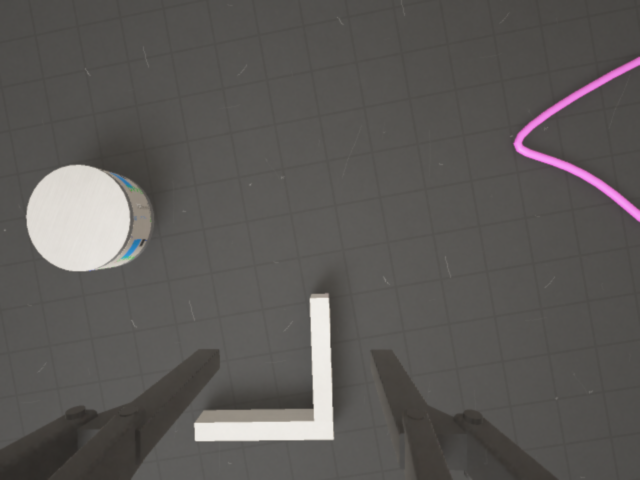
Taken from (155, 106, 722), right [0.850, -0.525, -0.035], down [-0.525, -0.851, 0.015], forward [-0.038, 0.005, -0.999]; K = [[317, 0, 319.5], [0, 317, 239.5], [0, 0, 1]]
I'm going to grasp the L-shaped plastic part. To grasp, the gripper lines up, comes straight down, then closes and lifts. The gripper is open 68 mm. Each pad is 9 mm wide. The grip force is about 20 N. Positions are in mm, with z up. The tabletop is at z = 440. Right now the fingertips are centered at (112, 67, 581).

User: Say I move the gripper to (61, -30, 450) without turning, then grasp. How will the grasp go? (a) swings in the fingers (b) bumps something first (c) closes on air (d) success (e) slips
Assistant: b

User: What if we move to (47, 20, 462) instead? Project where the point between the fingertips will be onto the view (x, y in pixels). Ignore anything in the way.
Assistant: (275, 391)

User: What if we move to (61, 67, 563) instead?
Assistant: (214, 396)

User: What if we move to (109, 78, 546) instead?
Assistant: (287, 322)

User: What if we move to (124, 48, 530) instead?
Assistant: (337, 343)

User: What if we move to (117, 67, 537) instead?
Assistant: (311, 325)

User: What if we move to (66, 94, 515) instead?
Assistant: (226, 321)

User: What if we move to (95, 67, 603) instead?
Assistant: (249, 405)

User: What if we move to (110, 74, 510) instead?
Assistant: (299, 311)
